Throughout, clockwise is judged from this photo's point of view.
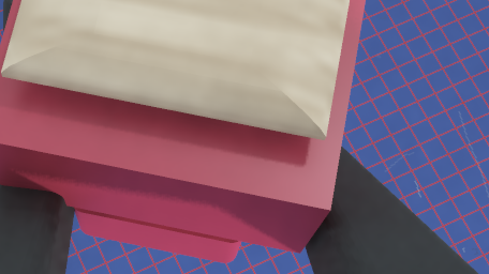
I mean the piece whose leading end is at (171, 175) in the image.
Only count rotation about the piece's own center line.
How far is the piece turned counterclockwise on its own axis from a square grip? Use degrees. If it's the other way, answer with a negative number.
-13.4
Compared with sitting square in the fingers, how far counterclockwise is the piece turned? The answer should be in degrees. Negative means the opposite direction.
-13.4
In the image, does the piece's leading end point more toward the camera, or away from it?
Away
